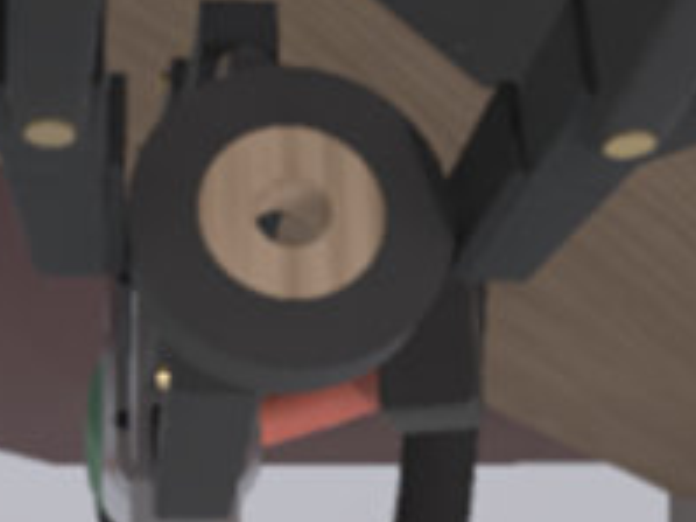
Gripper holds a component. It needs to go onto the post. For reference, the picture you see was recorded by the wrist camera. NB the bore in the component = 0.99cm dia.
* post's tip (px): (249, 67)
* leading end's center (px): (279, 244)
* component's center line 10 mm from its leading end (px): (290, 214)
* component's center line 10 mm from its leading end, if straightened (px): (291, 213)
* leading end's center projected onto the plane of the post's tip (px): (279, 247)
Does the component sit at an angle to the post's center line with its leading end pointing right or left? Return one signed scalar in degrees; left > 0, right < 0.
-0.5
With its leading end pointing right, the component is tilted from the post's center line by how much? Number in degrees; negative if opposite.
0.5
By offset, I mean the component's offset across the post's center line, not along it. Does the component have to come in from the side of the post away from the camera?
No
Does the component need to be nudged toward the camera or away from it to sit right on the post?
Away from it
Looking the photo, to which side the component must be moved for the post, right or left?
Left
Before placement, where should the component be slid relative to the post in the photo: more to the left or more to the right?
It should be slid more to the left.
